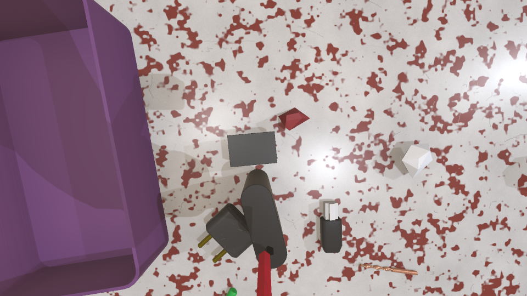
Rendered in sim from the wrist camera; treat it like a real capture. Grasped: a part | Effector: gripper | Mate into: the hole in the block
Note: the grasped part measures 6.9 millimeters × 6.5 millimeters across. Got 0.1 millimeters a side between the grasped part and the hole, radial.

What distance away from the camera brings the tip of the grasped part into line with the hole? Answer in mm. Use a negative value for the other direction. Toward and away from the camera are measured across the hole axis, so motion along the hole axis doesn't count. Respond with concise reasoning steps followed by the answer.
Tip at [264, 255], hole at [269, 251]
Gap along the axis ≈ 5.5 mm
Pushed straight in, it lands at [264, 250]
Its miss has a component of 0.5 px towards the camera
Scale that way ≈ 1.49 px/mm
Offset = 0.5 / 1.49 = 0.3 mm
Final answer: 0.3
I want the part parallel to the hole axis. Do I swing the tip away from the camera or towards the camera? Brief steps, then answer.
Tip at [264, 255]
30 mm back along its center line: [264, 288]
If it were straight, that would be at [265, 290]
The difference has a component of 2.1 px towards the camera
At about 1.97 px/mm, that's 2.1 / 1.97 = 1.1 mm
Its back end leans asin(1.1 / 30) = 2° that way, so its tip points away from the camera
Final answer: Towards
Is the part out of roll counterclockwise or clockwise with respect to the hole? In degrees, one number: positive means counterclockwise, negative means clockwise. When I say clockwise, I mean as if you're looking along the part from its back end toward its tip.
-15
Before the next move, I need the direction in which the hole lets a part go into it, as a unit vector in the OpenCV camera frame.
[-0.02, -0.06, 1.00]
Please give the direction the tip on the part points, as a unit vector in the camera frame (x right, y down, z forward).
[0.01, -0.03, 1.00]
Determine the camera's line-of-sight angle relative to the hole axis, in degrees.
29°
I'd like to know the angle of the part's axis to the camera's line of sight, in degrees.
28°
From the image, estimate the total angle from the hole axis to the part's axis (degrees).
2°
